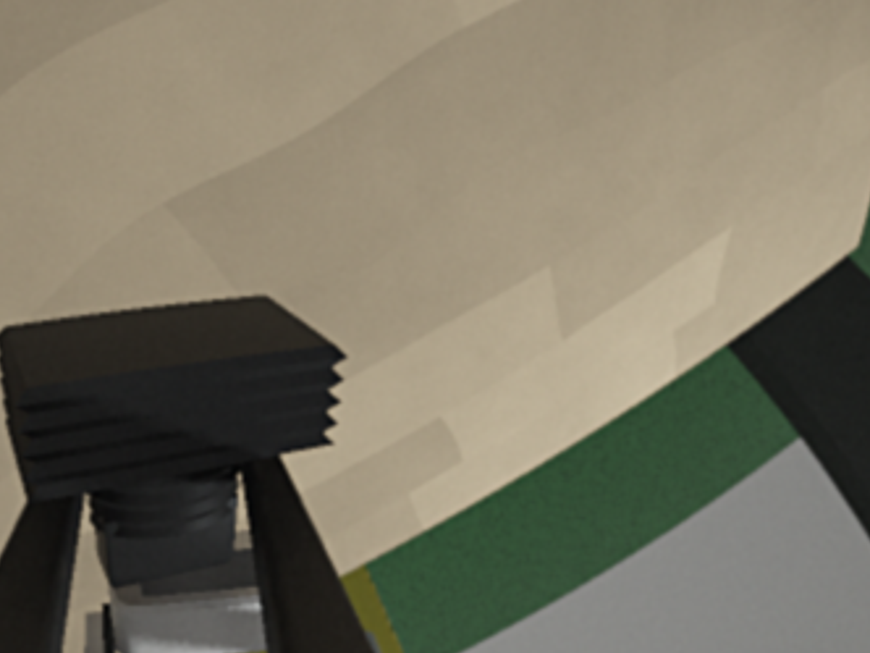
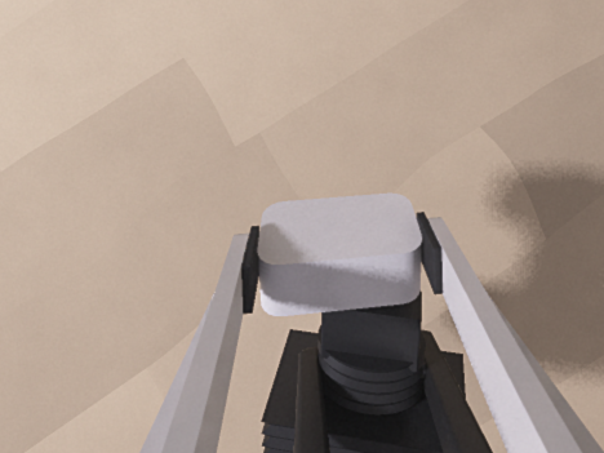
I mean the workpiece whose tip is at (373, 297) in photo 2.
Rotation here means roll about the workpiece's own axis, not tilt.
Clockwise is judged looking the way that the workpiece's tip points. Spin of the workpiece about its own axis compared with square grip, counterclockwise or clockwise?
Counterclockwise
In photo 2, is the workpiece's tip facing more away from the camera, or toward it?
Toward
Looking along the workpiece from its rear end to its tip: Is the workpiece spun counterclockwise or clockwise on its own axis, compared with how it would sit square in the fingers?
Counterclockwise
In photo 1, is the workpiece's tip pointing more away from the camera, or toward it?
Away
